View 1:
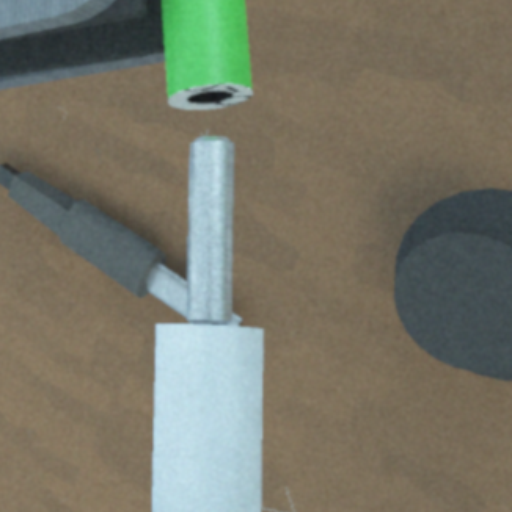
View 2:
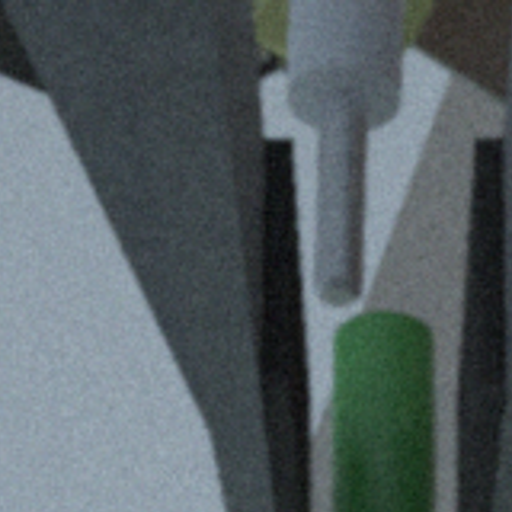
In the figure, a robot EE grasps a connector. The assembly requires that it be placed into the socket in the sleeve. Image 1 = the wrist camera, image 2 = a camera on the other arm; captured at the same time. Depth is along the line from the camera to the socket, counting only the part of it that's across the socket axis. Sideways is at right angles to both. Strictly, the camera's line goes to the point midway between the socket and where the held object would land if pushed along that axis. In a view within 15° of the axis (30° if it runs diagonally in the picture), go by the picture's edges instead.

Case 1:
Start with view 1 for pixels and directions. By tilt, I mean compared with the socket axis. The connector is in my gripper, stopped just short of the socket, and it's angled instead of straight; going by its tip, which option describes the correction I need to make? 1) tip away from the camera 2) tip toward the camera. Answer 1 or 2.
1
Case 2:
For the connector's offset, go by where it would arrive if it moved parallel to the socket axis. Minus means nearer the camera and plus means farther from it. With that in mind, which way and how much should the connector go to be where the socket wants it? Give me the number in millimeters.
+4.0 mm
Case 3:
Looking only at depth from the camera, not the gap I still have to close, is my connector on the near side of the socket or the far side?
It's on the near side.
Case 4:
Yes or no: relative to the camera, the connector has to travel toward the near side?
No
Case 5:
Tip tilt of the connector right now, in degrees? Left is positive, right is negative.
-5°
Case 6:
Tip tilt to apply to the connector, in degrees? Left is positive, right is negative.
+5°
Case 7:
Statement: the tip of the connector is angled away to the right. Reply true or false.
true
